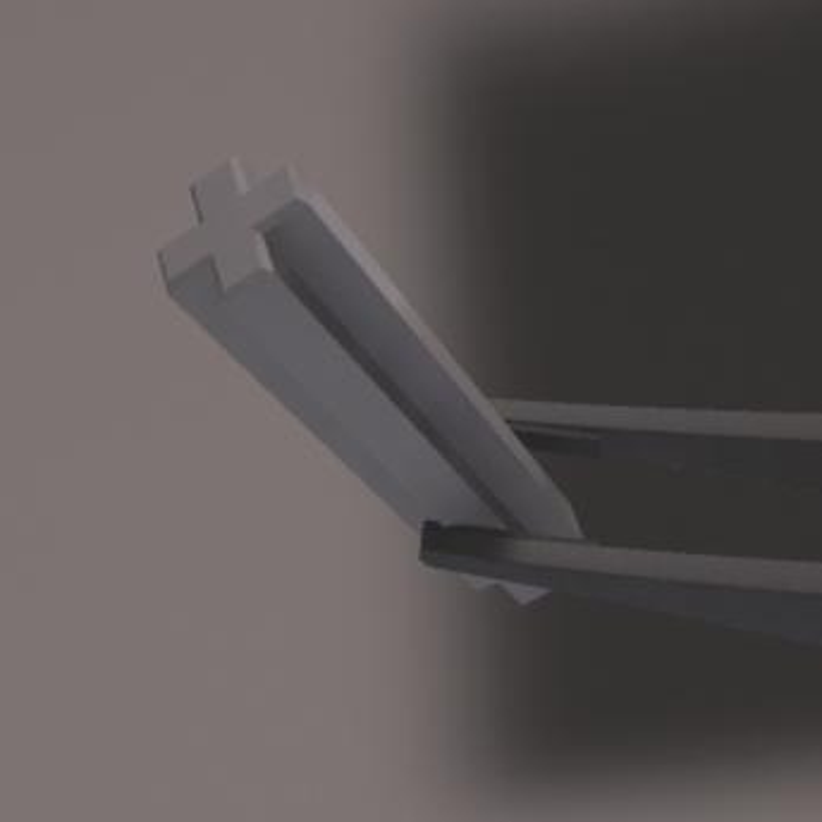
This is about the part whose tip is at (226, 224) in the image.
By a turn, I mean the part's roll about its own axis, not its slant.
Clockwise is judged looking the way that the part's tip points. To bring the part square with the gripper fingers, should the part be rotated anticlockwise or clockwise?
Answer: Anticlockwise
